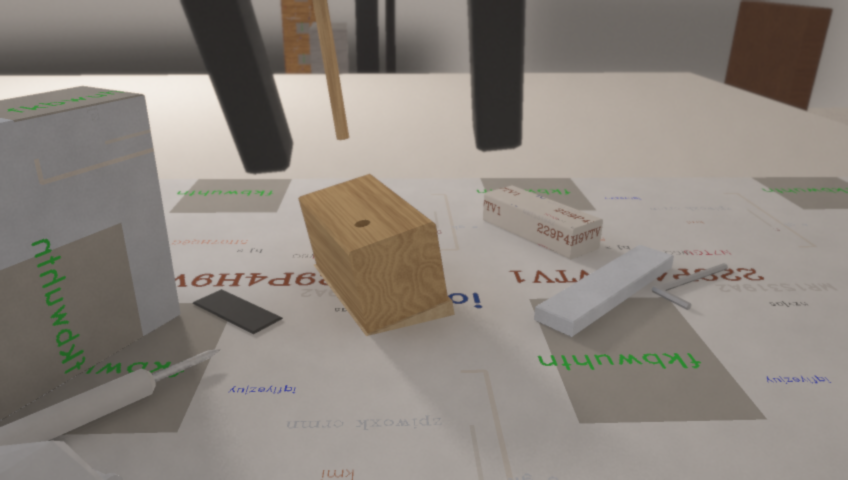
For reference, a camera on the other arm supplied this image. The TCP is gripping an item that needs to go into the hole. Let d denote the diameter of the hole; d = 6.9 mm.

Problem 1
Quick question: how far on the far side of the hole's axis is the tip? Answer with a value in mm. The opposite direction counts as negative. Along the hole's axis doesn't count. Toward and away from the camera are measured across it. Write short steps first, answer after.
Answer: Tip at (342, 138), hole at (362, 223)
Gap along the axis ≈ 38.4 mm
Pushed straight in, it lands at (362, 223)
Its miss has a component of 0.1 px closer to the camera
Scale that way ≈ 1.02 px/mm
Offset = 0.1 / 1.02 = 0.1 mm
Answer: -0.1

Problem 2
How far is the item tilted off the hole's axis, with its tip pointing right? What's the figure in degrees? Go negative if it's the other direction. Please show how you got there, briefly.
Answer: Tip at (342, 138)
30 mm back along its center line: (330, 61)
If it were straight, that would be at (325, 62)
The difference has a component of 4.4 px right
At about 2.68 px/mm, that's 4.4 / 2.68 = 1.6 mm
Its tail end leans asin(1.6 / 30) = 3° that way, so its tip points left
Answer: -3

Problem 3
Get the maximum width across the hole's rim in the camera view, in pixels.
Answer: 16

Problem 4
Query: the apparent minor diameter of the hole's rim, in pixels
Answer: 7

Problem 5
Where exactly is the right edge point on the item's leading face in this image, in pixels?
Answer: (349, 137)

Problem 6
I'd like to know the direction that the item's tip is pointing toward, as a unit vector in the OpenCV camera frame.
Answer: [0.10, 0.88, 0.46]
